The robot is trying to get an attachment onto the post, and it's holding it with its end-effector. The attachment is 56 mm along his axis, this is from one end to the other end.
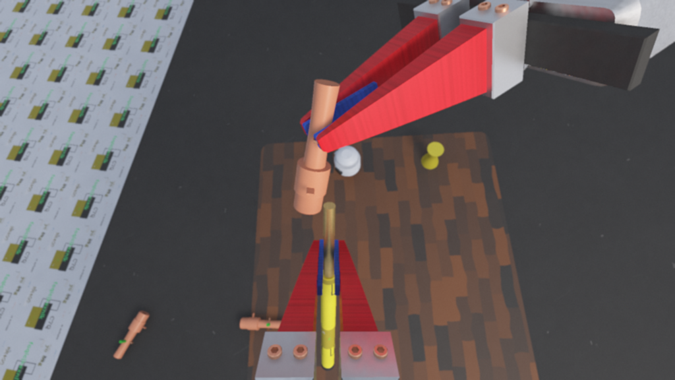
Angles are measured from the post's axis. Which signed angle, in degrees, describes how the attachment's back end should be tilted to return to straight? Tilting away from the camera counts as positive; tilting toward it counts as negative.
-4.1°
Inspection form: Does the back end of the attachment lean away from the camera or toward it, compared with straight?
The back end leans 4.1° away from the camera.
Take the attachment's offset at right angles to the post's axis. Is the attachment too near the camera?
Yes
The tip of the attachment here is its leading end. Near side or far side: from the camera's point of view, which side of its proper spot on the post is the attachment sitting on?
Near side
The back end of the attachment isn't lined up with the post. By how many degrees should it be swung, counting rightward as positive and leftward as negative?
-9.2°
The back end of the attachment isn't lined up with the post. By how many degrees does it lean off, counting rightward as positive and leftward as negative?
+9.2°
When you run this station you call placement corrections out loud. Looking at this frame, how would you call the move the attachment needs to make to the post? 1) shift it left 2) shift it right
2
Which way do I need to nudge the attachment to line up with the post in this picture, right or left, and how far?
Right, 10.3 mm
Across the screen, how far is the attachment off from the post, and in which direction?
10.3 mm to the left
